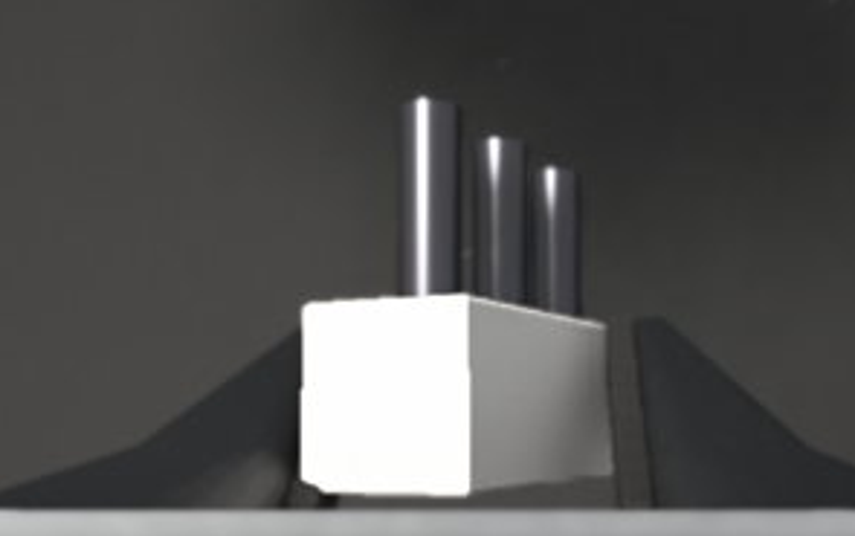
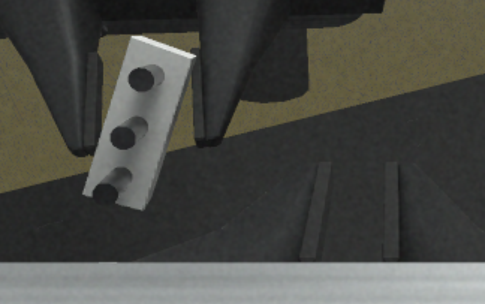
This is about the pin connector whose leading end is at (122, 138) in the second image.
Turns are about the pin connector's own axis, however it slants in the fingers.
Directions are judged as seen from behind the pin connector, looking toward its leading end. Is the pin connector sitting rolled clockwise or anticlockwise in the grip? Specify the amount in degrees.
23° anticlockwise
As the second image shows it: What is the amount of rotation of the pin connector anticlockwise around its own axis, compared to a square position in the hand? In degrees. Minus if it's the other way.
-23
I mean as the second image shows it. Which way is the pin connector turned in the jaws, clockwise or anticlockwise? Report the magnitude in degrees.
23° clockwise
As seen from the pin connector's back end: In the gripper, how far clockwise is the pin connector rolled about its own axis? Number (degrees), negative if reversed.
-23
